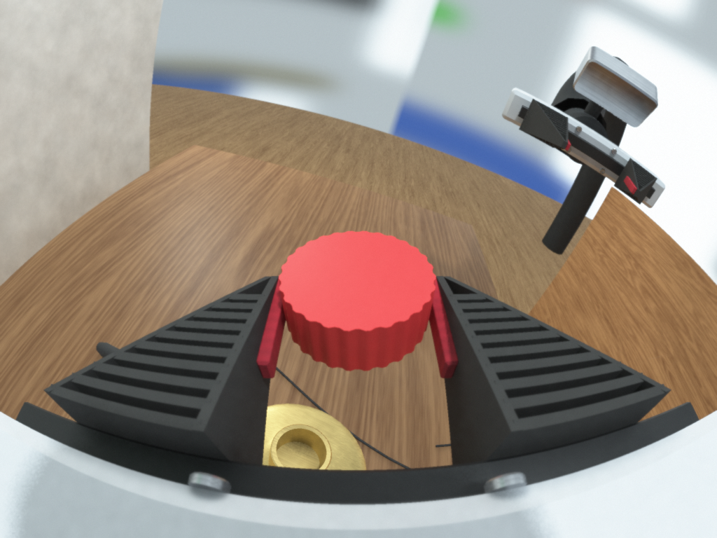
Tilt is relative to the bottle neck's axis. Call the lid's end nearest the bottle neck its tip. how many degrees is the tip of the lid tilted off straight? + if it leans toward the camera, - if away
-4°
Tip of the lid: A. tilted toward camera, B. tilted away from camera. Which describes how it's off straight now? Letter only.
B
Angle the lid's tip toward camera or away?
toward
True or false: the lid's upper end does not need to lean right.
false
